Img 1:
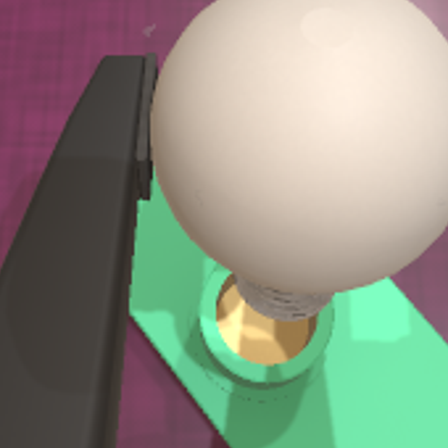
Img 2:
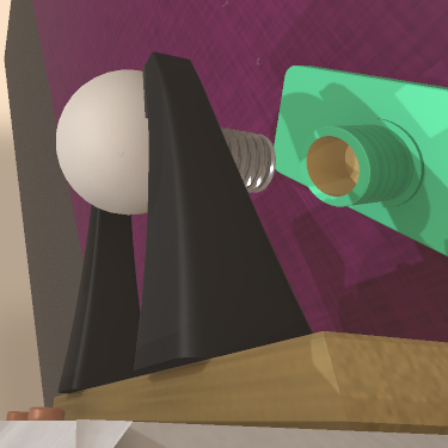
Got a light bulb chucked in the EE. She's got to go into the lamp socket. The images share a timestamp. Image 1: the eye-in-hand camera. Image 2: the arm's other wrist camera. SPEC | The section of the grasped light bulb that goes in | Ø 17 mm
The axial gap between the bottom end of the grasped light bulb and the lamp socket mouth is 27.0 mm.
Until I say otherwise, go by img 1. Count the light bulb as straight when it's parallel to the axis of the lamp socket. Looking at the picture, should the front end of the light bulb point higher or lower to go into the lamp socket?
higher
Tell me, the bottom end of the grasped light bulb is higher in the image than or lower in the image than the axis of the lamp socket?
Higher
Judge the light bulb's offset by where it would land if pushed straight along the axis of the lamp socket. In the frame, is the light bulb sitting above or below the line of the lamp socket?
Above
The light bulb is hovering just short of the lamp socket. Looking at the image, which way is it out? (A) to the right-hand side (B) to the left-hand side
A
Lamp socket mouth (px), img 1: (266, 310)
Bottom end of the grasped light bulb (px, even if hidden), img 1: (285, 271)
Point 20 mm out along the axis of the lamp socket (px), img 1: (274, 291)
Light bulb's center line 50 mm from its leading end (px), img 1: (319, 74)
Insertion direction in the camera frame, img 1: [-0.01, 0.41, 0.91]
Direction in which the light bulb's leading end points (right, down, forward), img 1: [-0.01, 0.62, 0.78]
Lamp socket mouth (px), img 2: (331, 165)
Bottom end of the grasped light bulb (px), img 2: (258, 163)
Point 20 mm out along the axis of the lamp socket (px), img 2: (278, 170)
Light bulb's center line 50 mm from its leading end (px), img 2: (87, 134)
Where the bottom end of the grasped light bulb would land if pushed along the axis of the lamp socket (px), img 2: (330, 158)
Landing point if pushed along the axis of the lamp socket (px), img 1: (273, 299)
